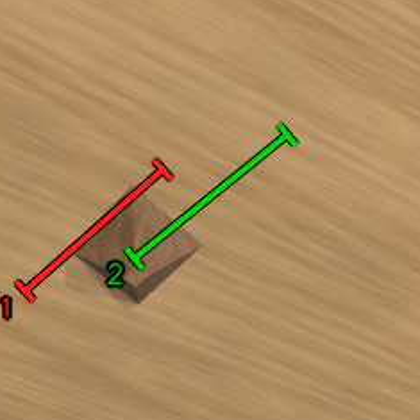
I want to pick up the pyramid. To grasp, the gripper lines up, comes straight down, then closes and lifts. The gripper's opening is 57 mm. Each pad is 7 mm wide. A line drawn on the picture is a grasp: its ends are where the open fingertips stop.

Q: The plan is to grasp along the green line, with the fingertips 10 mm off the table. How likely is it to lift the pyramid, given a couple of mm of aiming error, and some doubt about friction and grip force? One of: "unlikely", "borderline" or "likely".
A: unlikely
